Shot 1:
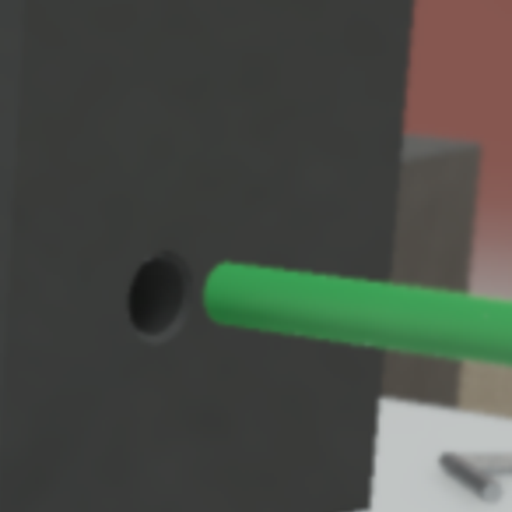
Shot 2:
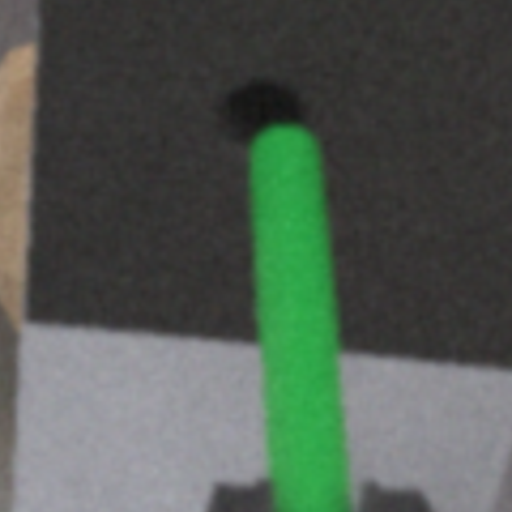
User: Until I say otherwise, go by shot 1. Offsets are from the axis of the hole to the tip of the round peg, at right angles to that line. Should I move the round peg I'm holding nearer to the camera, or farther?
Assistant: I should move it nearer.
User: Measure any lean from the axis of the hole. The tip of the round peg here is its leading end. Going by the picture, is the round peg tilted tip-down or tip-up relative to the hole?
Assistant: tip-down
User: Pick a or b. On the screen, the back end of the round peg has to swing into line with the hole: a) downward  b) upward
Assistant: a
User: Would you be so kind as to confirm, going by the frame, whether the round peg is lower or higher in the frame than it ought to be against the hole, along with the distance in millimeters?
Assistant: Higher, 1.7 mm
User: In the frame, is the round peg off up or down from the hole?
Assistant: up
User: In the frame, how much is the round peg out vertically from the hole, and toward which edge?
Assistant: 1.7 mm, toward the top edge
